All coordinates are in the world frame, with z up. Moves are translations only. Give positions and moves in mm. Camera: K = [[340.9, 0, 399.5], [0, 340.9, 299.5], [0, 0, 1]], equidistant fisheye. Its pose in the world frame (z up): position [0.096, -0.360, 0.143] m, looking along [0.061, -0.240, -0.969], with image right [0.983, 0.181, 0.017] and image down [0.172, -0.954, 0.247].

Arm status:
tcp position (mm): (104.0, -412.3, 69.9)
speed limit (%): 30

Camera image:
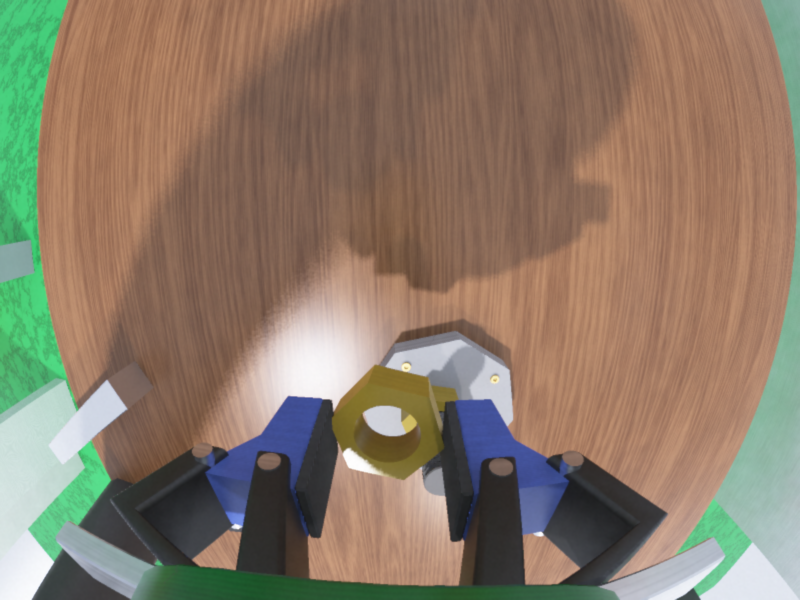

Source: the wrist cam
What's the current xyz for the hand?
(104.0, -412.3, 69.9)

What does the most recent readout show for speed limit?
30%
